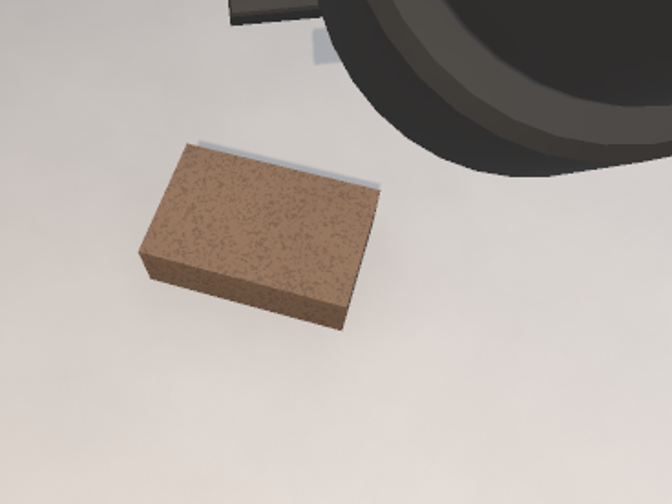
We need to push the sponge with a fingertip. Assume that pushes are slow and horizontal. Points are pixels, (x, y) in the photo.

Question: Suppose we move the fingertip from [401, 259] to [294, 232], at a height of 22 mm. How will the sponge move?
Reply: It slides along with almost no turn.
